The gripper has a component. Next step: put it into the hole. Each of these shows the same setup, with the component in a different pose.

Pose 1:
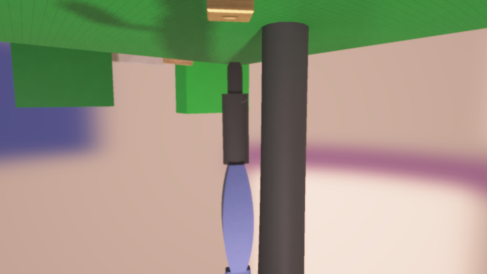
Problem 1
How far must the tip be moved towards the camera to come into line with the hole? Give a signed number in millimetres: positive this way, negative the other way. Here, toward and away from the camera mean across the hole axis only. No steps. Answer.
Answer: 0

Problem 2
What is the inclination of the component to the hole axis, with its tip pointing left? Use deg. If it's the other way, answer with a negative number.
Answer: 0
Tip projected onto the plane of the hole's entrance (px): (234, 17)
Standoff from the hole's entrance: 11 mm

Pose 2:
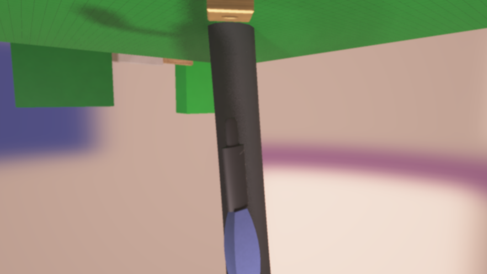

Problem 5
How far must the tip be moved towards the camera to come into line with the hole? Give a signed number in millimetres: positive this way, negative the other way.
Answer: 4

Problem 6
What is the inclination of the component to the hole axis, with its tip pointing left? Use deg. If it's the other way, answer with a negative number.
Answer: 4
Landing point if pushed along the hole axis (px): (229, 21)
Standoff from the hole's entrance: 26 mm

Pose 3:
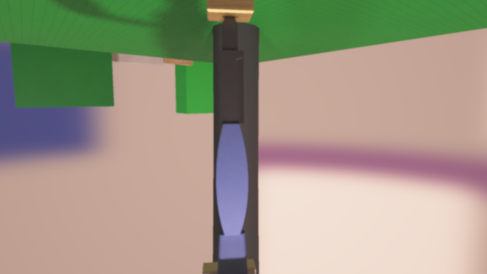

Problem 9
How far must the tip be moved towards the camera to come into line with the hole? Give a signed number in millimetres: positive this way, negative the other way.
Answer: 0

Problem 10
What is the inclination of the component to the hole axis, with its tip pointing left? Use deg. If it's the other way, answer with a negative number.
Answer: 0
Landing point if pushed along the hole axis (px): (229, 17)
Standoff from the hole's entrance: 0 mm

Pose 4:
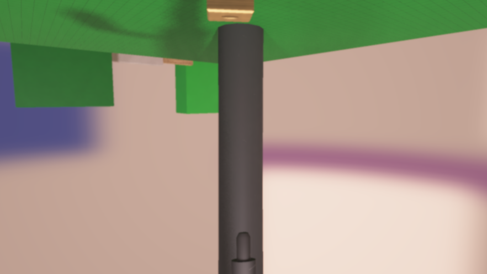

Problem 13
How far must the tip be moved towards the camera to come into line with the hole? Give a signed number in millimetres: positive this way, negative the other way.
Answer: 2

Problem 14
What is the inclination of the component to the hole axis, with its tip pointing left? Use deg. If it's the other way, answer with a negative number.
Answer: 0
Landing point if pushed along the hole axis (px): (242, 19)
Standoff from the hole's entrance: 58 mm

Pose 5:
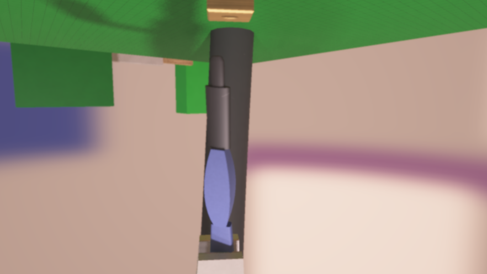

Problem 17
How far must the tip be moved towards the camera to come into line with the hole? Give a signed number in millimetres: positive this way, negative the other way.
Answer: 0
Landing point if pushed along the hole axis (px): (216, 16)
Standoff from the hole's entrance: 10 mm

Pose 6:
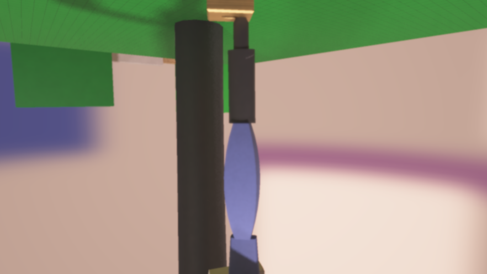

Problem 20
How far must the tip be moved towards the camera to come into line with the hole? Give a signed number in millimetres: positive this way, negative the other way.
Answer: 0

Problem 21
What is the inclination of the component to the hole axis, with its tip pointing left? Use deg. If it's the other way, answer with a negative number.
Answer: 0
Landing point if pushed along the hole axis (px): (240, 17)
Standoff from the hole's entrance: 0 mm

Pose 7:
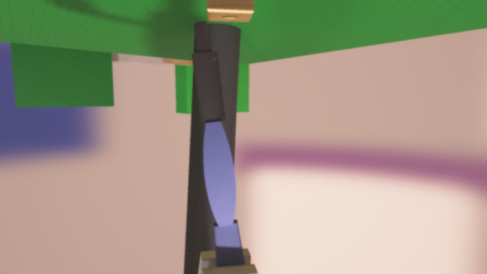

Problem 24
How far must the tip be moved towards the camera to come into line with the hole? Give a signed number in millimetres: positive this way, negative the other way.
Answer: 4

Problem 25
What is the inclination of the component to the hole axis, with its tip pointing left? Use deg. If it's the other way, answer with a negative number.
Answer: 6
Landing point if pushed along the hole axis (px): (200, 20)
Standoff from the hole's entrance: 0 mm

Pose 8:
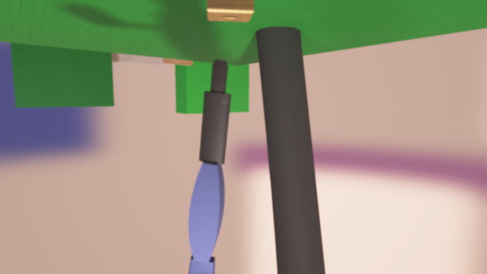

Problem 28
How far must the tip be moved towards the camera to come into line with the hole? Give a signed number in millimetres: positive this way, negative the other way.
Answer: -3

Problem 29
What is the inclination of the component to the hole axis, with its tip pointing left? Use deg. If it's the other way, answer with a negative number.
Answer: -6
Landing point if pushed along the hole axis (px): (220, 13)
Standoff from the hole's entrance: 11 mm
